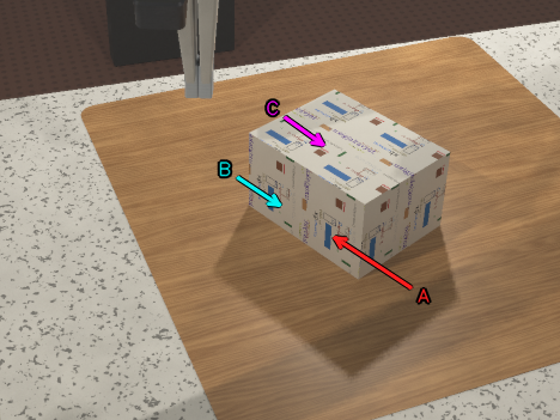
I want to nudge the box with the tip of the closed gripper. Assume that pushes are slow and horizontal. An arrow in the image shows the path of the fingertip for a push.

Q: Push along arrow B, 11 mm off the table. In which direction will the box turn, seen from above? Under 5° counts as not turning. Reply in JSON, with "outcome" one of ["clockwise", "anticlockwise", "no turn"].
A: {"outcome": "anticlockwise"}

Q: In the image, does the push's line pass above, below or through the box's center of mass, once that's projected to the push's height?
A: Below it

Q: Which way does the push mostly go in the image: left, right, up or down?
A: right

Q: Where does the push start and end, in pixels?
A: From (238, 178) to (279, 204)
